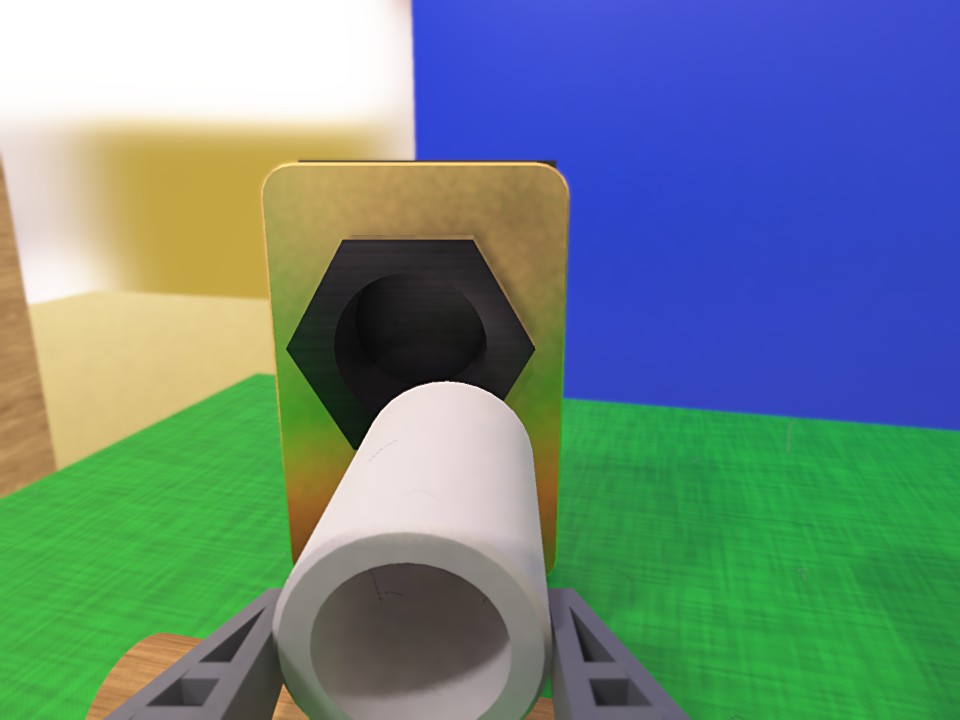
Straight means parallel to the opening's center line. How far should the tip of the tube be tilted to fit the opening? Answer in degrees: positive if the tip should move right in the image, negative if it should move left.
-2°
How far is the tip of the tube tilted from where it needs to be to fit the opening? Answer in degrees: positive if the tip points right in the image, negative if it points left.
+2°
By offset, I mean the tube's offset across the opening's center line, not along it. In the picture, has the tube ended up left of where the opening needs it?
No
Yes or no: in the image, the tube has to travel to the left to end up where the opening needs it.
Yes
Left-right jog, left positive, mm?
11.3 mm
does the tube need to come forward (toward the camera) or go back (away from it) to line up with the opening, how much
forward, 13.4 mm
